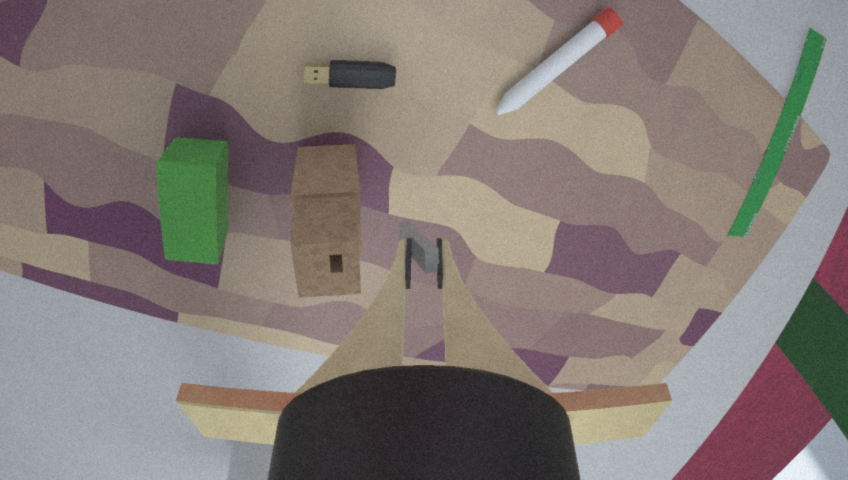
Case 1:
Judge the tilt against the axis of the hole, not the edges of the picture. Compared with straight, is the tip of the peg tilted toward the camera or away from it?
The tip is tilted 15° away from the camera.

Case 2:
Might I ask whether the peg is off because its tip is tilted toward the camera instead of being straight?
No

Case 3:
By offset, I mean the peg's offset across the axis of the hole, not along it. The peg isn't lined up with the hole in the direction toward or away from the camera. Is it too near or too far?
Too near

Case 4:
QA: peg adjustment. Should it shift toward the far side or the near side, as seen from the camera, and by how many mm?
Far side, 12.2 mm

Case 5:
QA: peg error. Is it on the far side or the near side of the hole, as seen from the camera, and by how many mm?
Near side, 12.2 mm

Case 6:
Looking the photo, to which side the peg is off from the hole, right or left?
Right

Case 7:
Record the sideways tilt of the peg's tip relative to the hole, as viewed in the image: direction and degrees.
Left, 10°

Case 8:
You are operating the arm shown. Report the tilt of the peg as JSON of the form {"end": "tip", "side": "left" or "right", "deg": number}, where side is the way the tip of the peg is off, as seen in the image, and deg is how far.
{"end": "tip", "side": "left", "deg": 10}
